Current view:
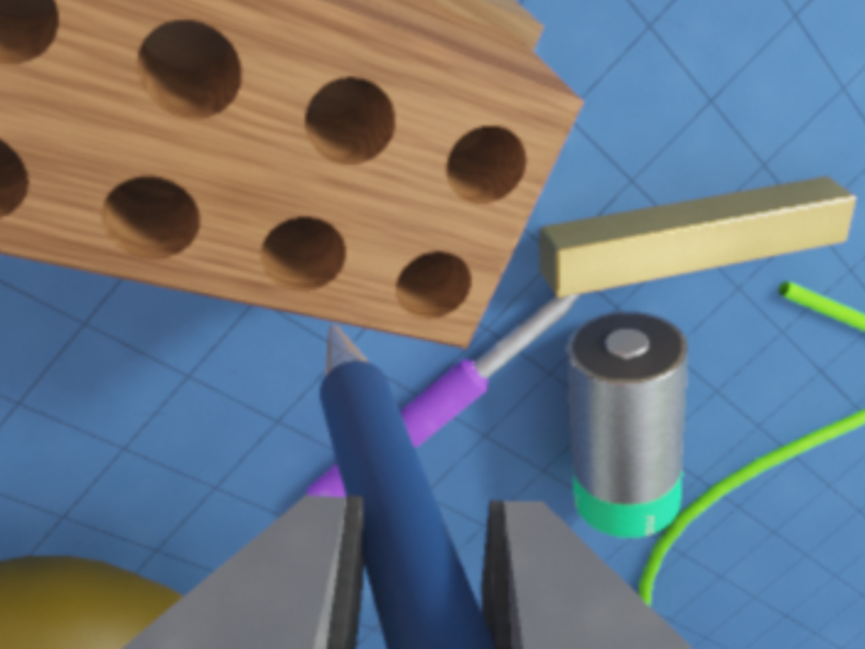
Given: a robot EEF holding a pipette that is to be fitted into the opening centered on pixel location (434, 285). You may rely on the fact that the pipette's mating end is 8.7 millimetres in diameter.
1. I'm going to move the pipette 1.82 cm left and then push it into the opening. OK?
No. That move goes the wrong way. Tilt the pipette's rear end 8° away from the camera, pivoting on its tip. Shift the pipette 1.82 cm right. Then push it straight in.
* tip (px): (333, 329)
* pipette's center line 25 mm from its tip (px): (358, 403)
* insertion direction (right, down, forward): [-0.31, -0.59, 0.74]
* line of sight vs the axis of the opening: 34°
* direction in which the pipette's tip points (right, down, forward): [-0.31, -0.47, 0.83]
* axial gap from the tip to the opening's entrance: 0.24 cm
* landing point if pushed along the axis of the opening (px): (331, 321)
